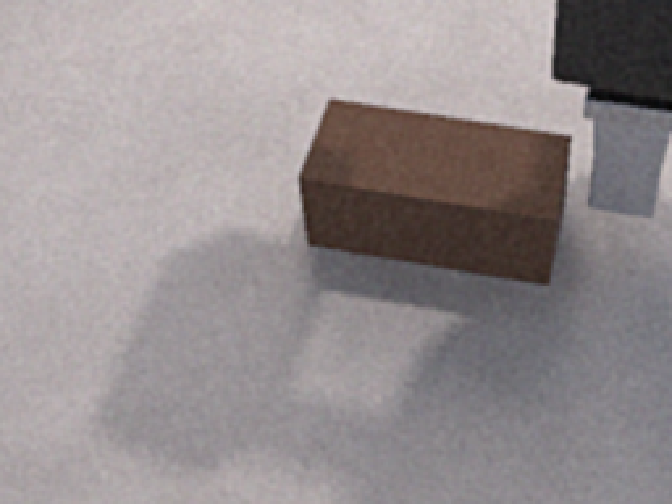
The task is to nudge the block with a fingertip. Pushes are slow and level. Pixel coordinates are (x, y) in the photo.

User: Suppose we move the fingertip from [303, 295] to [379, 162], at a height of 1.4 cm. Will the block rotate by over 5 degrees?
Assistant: Yes
